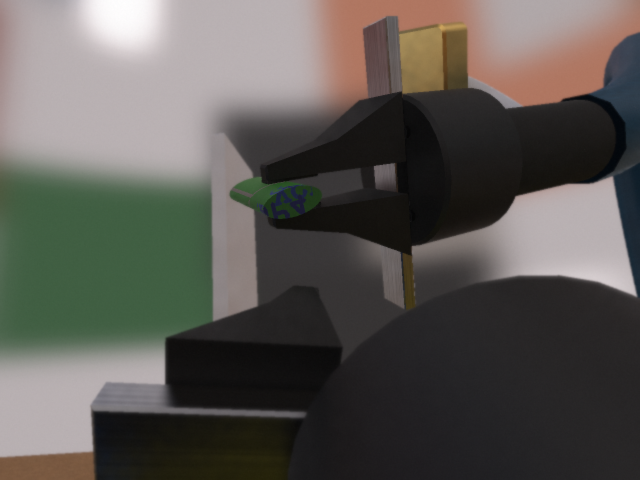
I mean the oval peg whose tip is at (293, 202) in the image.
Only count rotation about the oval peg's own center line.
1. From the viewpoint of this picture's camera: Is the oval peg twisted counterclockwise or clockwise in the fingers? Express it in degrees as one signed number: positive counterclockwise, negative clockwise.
6

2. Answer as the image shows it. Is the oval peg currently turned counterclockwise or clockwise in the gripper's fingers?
Counterclockwise
